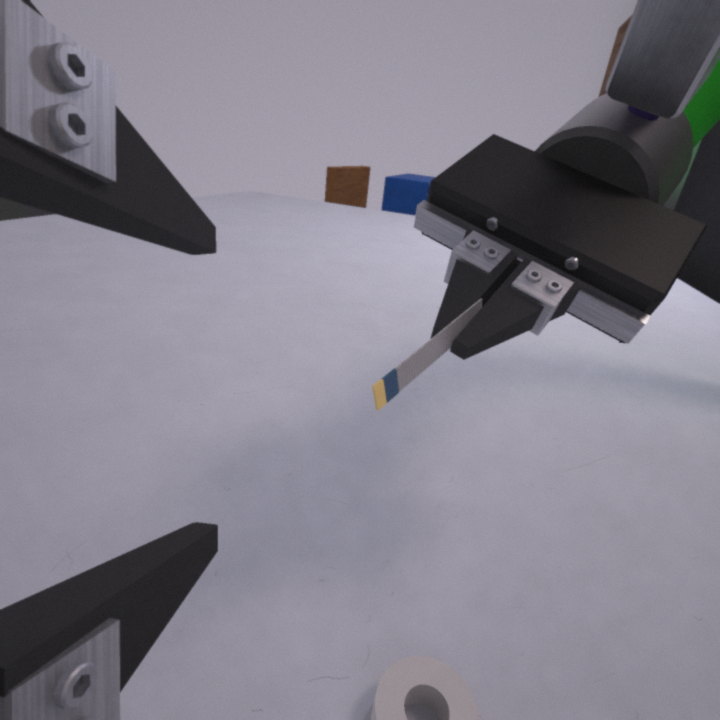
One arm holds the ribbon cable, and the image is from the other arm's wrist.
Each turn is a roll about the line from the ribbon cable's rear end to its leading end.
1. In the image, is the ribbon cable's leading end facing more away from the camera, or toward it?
toward

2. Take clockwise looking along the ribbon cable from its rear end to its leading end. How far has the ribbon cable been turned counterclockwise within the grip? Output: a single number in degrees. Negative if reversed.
-17
